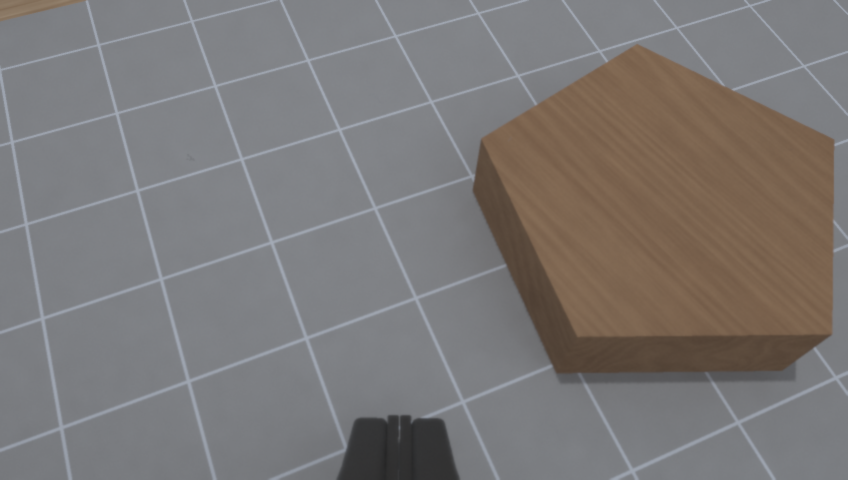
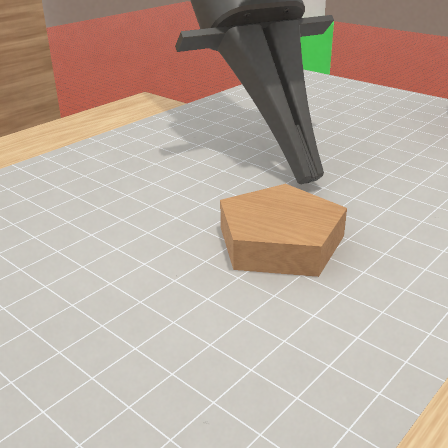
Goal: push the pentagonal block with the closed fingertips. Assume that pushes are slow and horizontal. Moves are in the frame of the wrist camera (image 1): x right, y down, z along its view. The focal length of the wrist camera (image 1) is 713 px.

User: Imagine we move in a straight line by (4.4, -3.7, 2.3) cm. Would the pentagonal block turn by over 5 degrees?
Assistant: No
